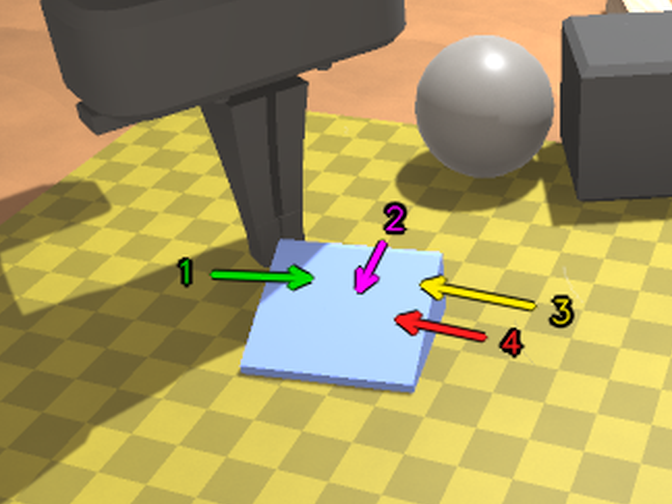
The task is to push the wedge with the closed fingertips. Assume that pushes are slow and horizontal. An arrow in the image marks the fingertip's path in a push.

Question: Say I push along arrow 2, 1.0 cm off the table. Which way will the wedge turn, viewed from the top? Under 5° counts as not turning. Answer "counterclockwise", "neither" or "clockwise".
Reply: neither
